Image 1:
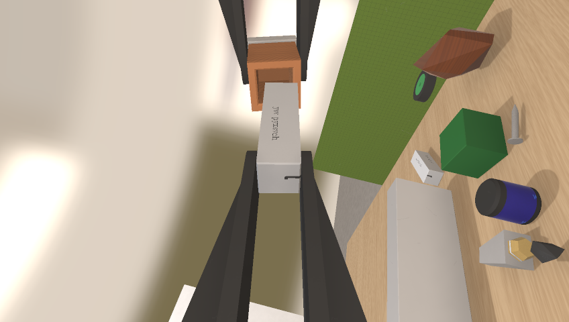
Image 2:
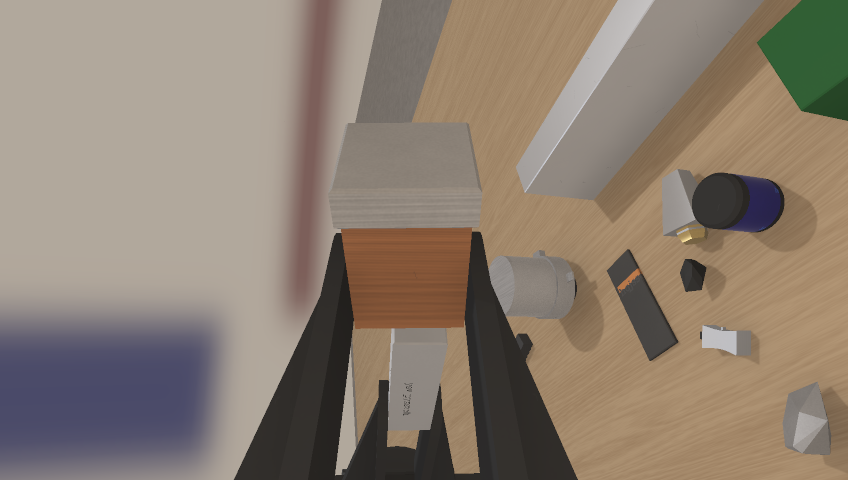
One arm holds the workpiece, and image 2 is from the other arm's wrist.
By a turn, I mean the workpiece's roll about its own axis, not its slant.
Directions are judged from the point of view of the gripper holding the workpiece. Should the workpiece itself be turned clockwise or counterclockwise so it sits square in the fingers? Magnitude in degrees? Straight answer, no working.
0°
